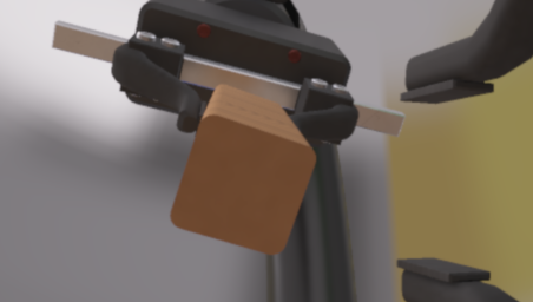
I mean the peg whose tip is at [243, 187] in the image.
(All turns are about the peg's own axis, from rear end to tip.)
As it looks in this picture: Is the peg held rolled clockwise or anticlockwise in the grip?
clockwise
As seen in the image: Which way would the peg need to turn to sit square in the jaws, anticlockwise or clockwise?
anticlockwise
